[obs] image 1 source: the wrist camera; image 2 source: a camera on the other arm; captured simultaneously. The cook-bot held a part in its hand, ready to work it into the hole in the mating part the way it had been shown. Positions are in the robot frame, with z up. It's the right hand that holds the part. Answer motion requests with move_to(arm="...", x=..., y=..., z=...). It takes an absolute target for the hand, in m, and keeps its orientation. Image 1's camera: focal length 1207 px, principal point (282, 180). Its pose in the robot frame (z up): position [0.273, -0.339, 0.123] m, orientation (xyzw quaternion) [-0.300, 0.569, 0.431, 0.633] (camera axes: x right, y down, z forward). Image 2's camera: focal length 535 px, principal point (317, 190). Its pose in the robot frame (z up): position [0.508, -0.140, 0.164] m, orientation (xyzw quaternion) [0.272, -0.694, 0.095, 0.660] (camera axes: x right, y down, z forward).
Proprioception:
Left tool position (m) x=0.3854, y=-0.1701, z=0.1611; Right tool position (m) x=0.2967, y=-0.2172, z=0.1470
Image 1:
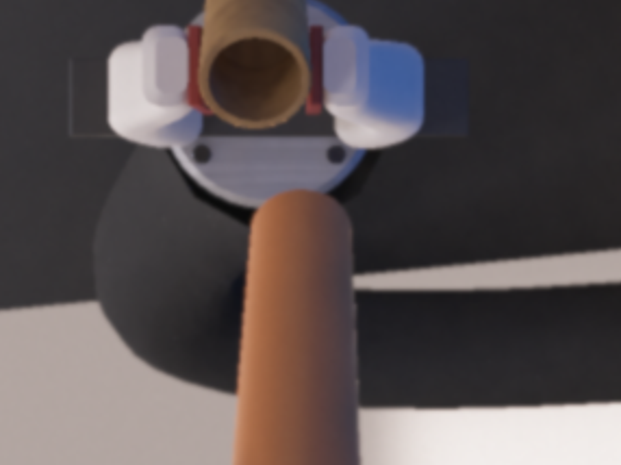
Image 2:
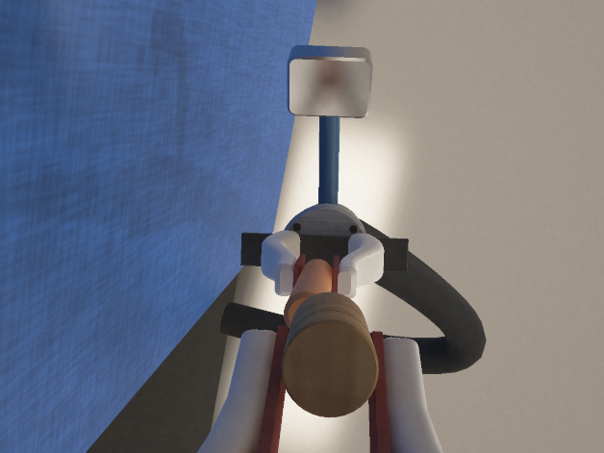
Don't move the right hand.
move_to(arm="right", x=0.2967, y=-0.2172, z=0.1470)

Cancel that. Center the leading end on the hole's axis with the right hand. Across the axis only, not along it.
move_to(arm="right", x=0.2991, y=-0.2225, z=0.1527)
